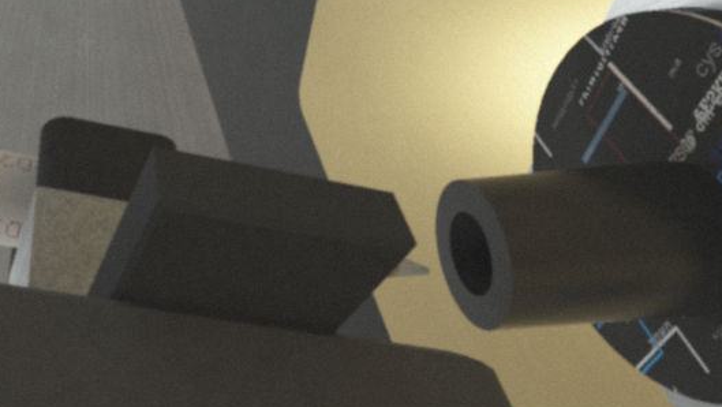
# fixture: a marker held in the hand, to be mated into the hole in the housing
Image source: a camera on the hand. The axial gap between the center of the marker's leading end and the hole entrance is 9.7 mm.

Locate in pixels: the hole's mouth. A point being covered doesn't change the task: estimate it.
[469, 253]
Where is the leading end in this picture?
[426, 271]
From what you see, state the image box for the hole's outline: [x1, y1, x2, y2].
[449, 211, 492, 296]
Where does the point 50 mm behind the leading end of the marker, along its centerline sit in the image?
[181, 228]
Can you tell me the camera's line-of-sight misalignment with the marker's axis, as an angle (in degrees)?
52.0°
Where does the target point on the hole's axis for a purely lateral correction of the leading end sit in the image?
[418, 257]
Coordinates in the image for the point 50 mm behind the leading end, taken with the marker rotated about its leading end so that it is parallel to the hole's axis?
[167, 291]
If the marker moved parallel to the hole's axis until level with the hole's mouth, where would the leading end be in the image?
[478, 267]
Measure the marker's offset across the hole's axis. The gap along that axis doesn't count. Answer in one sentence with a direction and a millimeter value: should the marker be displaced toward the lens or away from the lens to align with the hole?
It should be displaced 2.6 mm away from the lens.
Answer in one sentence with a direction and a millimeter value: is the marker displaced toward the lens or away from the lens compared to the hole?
It is displaced 2.6 mm toward the lens.
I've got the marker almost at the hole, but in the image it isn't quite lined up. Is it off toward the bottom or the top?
bottom
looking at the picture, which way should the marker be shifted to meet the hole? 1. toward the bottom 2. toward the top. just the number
2
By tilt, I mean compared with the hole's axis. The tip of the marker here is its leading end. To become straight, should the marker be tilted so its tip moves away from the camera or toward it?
It should be tilted so its tip moves toward the camera.
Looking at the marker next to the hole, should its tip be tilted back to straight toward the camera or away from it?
Its tip should be tilted back toward the camera.
